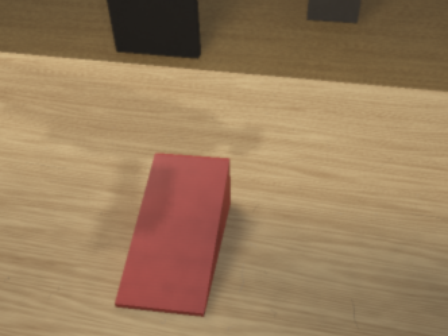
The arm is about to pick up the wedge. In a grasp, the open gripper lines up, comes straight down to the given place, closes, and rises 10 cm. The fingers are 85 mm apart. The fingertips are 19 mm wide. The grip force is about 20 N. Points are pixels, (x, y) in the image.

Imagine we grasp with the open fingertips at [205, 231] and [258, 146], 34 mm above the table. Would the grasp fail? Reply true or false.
true
